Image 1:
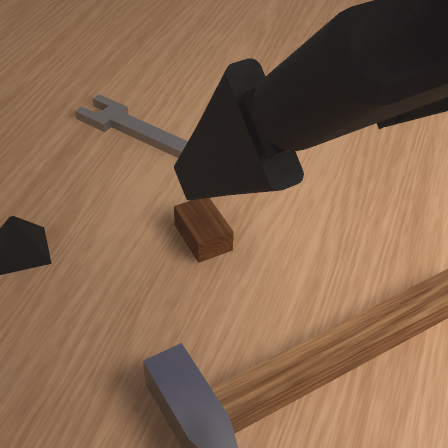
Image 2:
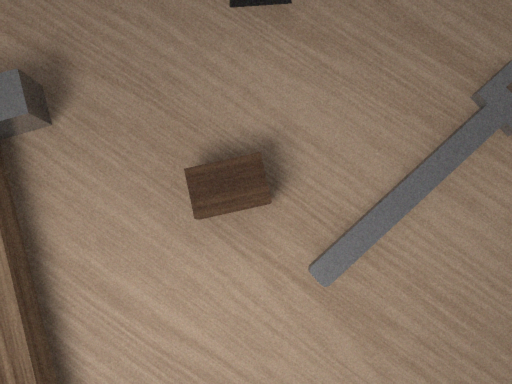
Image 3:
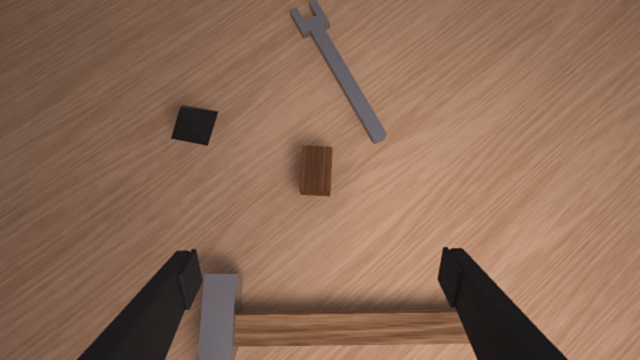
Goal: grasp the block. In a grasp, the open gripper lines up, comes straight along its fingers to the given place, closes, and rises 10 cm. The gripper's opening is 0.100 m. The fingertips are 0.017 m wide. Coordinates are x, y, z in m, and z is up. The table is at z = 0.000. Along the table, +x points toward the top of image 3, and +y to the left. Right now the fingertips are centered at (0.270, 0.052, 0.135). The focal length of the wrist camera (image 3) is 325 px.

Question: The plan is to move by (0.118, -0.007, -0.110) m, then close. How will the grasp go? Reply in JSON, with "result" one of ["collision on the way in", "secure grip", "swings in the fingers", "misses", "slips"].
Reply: {"result": "misses"}

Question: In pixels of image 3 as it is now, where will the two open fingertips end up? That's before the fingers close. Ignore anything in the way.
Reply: (269, 121) and (388, 120)

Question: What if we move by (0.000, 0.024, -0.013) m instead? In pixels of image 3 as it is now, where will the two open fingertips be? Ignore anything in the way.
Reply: (156, 265) and (375, 263)

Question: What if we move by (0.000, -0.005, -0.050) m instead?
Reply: (240, 266) and (416, 264)
